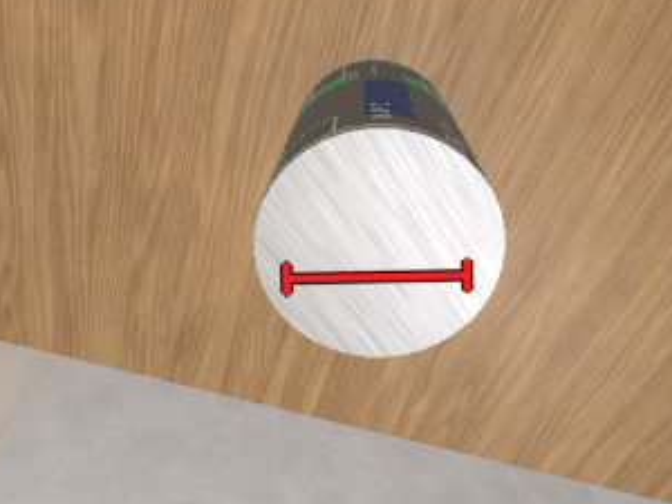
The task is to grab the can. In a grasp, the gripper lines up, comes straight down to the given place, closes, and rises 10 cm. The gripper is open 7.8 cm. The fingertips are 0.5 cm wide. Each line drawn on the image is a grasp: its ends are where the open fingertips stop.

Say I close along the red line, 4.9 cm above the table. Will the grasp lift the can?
No.
